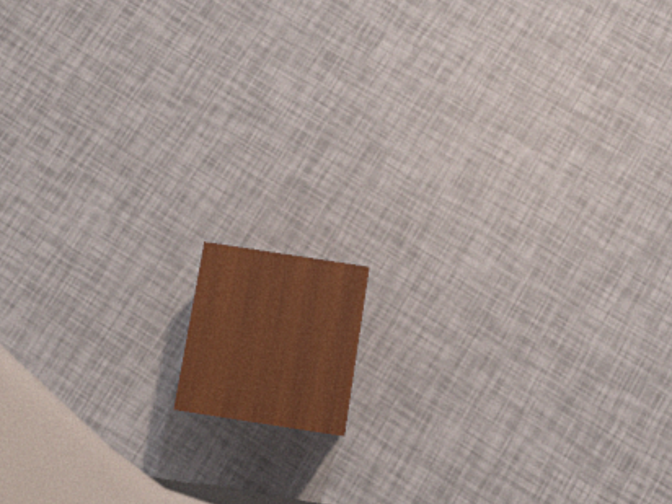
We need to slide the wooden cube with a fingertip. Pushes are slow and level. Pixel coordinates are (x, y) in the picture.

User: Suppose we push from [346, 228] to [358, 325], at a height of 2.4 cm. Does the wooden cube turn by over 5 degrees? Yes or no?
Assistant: Yes
